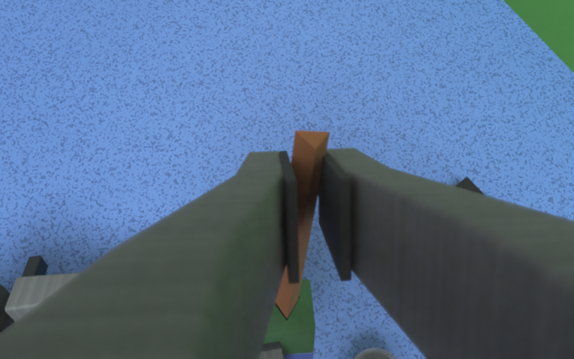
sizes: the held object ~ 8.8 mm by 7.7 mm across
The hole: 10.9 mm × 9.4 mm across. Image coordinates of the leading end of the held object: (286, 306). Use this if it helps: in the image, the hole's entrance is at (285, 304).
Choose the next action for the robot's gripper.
Swing the held object's back end 6° to the left, pivoting on its leading end. Move the held object 1.8 mm away from the viewer. Then guide it straight in.
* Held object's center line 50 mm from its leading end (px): (302, 207)
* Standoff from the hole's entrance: 1.8 mm
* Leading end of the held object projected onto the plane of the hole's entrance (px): (286, 309)
